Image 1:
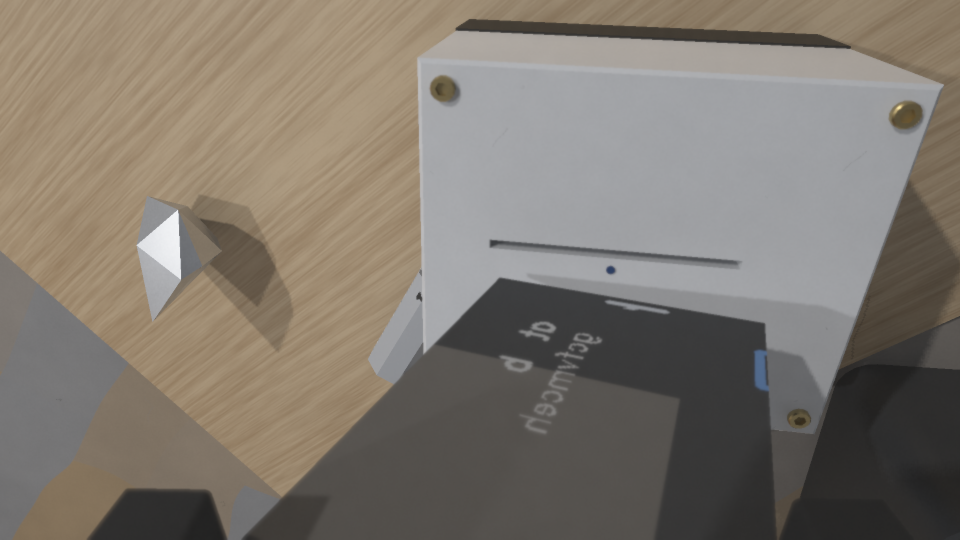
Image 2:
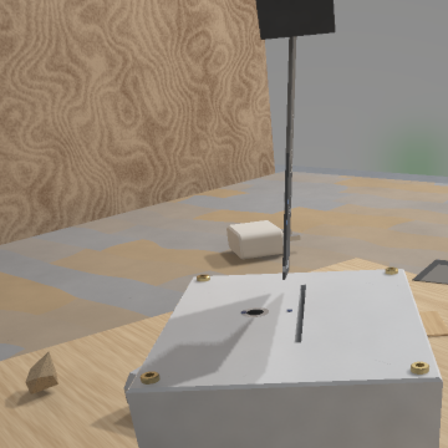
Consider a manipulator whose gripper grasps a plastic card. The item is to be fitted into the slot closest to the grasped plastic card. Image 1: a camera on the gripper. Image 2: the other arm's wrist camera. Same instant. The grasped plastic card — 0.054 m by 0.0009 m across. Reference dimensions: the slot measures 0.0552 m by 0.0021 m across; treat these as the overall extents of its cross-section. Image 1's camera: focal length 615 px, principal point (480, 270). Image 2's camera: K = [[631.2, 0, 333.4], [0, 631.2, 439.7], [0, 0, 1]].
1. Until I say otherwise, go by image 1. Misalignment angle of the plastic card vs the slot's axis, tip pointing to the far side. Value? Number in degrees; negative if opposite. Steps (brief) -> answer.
Tip at (622, 300)
50 mm back along its center line: (557, 441)
If it were straight, that would be at (645, 486)
The difference has a component of 39.7 px to the near side
At about 5.55 px/mm, that's 39.7 / 5.55 = 7.2 mm
Its tail end leans asin(7.2 / 50) = 8° that way, so its tip points to the far side
So: +8

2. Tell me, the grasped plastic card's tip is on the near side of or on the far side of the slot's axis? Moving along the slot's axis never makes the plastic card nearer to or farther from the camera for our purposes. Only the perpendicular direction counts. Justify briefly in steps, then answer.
Image 1: tip at (622, 300), slot at (612, 254)
Image 2: tip at (286, 274), slot at (300, 310)
Let g be the gap along the axis, d the offset away from image 1's camera, and s the offset to the right in image 1
s ≈ 1.0 mm
In image 1 it looks 9.6 mm out along the axis: 0.44 g + 0.9 d - 0.01 s = 9.6
In image 2 it looks 11.7 mm out along the axis: 0.94 g - 0.06 d - 0.34 s = 11.7
Solving: g = 13.1 mm, d = 4.3 mm
So: far side

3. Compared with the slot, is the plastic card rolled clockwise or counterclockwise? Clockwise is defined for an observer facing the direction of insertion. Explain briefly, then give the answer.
Across its tip, its midline runs from (505, 279) to (756, 323)
Matched to the slot, that would run from (506, 276) to (755, 327)
So it's rolled about 2° counterclockwise
So: counterclockwise

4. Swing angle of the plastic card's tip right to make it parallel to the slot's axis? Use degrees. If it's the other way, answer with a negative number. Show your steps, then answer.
Tip at (622, 300)
50 mm back along its center line: (557, 441)
If it were straight, that would be at (645, 486)
The difference has a component of 81.3 px left
At about 7.47 px/mm, that's 81.3 / 7.47 = 10.9 mm
Its tail end leans asin(10.9 / 50) = 13° that way, so its tip points right
So: -13
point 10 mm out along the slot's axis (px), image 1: (614, 275)
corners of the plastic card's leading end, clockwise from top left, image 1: (505, 277), (757, 321), (756, 325), (505, 281)
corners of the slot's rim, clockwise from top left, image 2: (300, 285), (306, 284), (301, 342), (294, 342)
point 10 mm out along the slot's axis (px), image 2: (299, 281)
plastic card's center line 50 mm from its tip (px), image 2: (291, 103)
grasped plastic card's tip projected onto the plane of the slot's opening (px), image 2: (289, 313)
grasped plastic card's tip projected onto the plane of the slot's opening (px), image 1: (619, 270)

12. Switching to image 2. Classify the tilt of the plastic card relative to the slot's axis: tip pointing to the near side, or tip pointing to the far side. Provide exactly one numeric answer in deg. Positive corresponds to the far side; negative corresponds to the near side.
-14

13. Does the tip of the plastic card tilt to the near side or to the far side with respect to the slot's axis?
near side
